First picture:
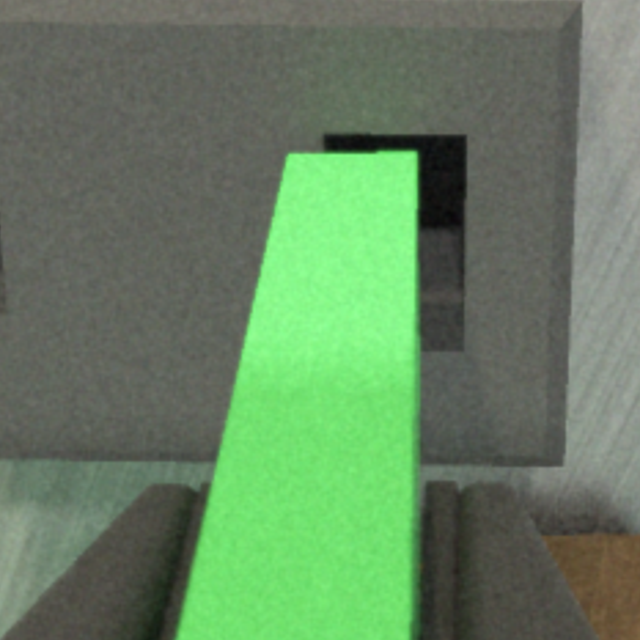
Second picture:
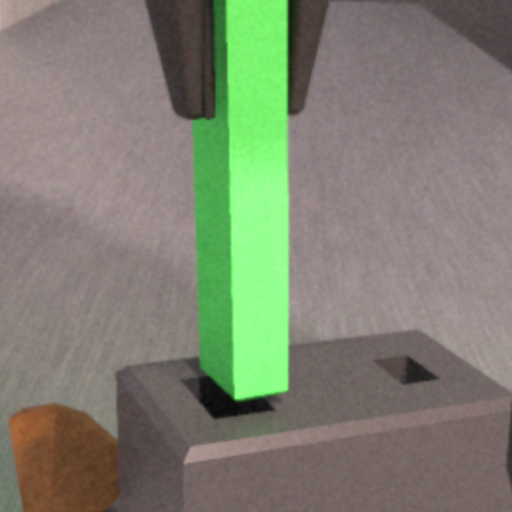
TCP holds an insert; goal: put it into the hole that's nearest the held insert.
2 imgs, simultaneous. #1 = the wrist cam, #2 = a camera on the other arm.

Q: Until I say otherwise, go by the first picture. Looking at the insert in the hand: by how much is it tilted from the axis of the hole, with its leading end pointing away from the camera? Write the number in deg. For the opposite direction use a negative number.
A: -2

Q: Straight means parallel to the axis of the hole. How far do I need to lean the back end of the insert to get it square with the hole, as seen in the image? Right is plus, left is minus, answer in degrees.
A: -2°

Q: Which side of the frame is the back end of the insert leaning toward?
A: Right

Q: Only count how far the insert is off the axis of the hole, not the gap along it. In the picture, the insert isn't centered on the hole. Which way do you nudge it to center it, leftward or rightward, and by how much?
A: Rightward, 2.6 mm

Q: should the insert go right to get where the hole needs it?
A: yes
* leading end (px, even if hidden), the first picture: (356, 252)
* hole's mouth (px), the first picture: (394, 245)
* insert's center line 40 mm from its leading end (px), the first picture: (328, 537)
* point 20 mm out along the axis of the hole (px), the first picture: (382, 351)
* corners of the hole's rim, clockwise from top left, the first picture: (322, 133), (467, 135), (464, 351), (326, 350)
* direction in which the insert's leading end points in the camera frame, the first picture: [-0.02, -0.43, 0.90]
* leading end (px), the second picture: (243, 382)
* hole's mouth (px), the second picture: (226, 394)
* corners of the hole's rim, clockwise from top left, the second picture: (179, 379), (238, 371), (276, 410), (213, 419)
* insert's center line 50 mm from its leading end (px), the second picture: (237, 49)
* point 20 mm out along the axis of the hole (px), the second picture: (228, 270)
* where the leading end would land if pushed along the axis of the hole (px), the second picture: (242, 392)
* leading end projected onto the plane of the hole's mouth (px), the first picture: (357, 244)
